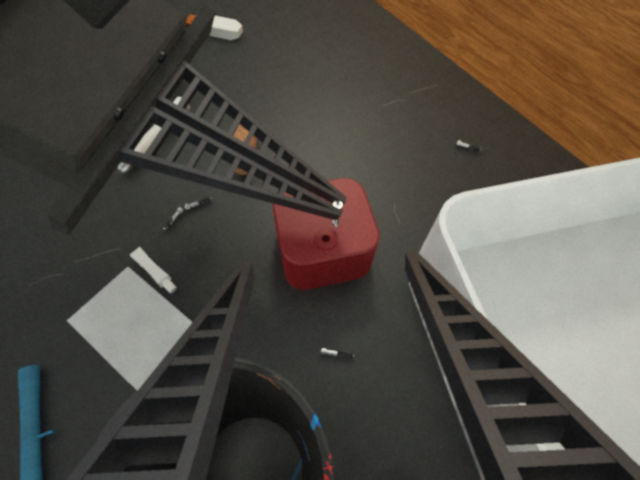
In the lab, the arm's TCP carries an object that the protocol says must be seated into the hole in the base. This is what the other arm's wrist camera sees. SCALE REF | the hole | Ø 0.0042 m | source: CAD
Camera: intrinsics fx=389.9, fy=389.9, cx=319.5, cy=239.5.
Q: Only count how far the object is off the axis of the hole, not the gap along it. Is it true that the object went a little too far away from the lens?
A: Yes

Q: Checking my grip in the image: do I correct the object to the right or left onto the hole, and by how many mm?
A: Left, 4.4 mm

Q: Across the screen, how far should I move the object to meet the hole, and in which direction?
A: 4.4 mm to the left
